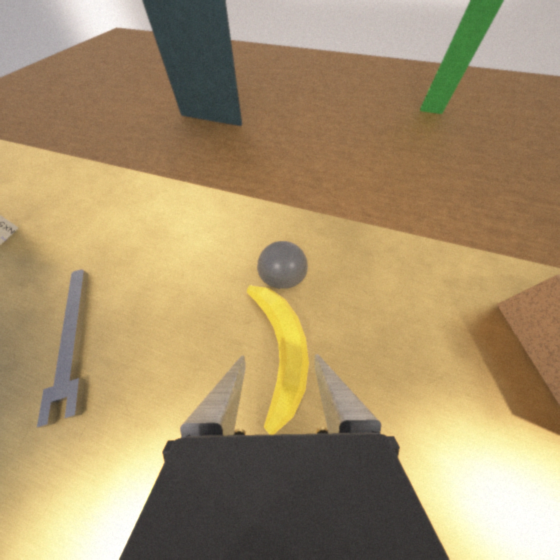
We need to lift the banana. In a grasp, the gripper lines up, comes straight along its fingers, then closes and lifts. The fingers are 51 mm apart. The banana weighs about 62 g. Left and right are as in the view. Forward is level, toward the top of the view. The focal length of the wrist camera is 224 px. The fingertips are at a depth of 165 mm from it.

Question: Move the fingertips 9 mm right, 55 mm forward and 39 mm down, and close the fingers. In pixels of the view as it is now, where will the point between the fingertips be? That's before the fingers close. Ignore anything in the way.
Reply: [289, 311]

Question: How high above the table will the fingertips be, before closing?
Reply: 30 mm

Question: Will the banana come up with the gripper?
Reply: No.
